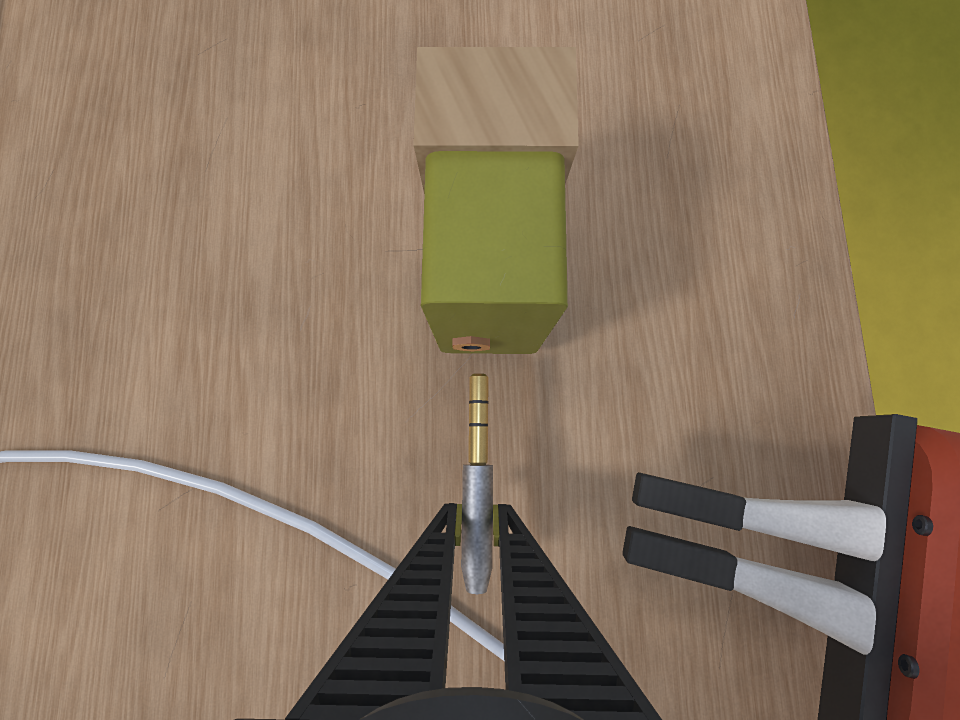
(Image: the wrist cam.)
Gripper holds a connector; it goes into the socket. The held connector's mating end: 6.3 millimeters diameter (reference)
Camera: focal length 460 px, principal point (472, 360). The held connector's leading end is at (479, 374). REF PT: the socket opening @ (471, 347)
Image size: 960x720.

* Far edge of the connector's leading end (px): (478, 375)
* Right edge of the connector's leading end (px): (485, 374)
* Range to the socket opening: 15.2 cm
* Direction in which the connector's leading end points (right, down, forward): [0.01, -0.99, 0.17]
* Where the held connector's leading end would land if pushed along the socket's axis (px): (479, 350)
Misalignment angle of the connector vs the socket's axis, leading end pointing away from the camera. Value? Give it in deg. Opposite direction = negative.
0
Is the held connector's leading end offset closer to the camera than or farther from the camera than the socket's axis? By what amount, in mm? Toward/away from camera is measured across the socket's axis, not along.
Farther, 4.9 mm
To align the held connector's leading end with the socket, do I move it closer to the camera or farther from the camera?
Closer
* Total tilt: 0°
